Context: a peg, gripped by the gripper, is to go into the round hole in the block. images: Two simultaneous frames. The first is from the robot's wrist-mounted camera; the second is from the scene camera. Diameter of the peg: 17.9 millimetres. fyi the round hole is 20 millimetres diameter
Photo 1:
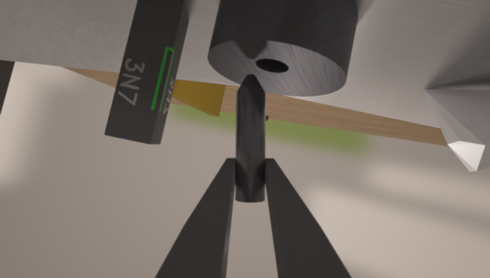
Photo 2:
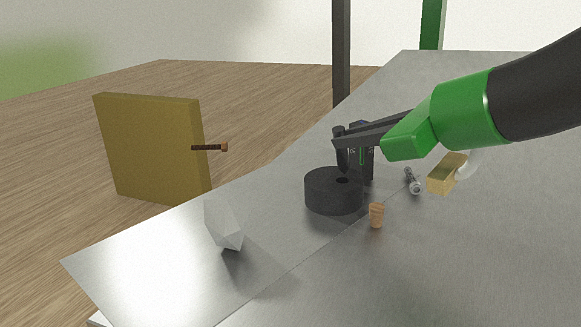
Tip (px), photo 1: (250, 75)
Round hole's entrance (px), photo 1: (272, 66)
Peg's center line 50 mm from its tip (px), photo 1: (250, 158)
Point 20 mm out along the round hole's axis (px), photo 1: (265, 98)
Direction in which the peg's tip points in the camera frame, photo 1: [0.01, -1.00, 0.06]
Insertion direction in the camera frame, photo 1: [0.21, -0.98, 0.06]
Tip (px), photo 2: (344, 172)
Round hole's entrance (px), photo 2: (342, 180)
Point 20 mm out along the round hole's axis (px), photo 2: (342, 167)
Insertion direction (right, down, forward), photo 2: [0.05, 0.91, 0.41]
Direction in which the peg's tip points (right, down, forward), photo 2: [0.19, 0.83, 0.53]
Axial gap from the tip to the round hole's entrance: 6.6 mm
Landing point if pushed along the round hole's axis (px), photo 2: (344, 176)
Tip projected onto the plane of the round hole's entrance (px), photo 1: (253, 65)
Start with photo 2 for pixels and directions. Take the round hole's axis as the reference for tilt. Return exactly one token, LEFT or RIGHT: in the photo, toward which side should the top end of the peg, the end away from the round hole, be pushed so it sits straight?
RIGHT
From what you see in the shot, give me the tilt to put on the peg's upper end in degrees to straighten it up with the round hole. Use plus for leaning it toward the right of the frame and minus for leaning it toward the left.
7°
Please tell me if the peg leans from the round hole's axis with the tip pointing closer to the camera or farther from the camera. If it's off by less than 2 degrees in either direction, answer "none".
Farther
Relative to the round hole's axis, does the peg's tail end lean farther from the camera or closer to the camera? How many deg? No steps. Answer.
Closer, 9 degrees
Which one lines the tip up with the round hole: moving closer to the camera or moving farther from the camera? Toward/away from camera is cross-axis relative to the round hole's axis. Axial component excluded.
Closer
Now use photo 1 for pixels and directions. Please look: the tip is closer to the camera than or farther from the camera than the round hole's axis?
Farther
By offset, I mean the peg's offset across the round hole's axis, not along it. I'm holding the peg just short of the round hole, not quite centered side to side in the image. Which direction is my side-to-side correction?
Rightward.
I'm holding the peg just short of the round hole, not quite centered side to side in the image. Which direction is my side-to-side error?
Leftward.
